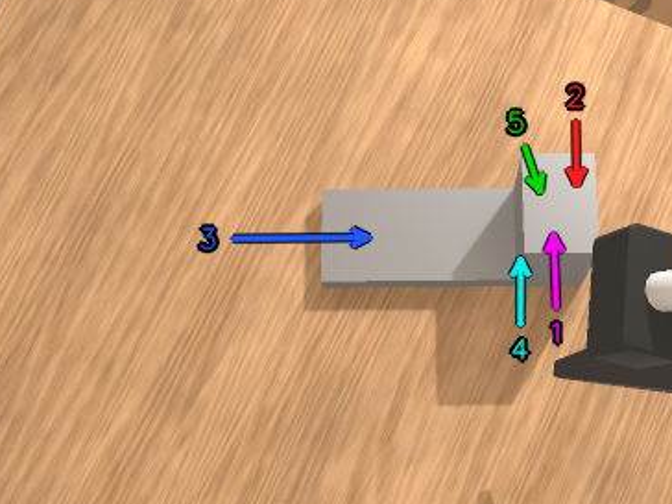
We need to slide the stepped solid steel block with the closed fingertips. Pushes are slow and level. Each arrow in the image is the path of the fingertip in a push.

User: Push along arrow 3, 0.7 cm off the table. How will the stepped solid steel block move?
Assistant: It slides along with almost no turn.
